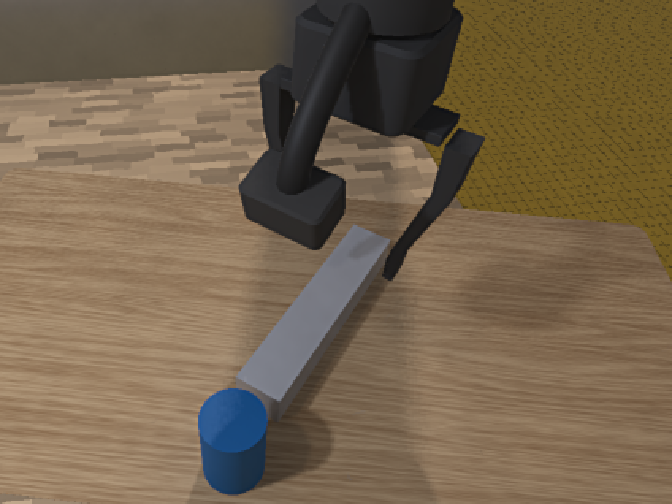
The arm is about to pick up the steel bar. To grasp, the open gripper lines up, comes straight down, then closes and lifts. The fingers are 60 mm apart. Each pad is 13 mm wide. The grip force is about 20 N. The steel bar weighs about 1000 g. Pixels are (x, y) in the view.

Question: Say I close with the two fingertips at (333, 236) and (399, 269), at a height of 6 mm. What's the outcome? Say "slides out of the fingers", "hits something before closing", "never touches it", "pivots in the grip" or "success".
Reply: pivots in the grip
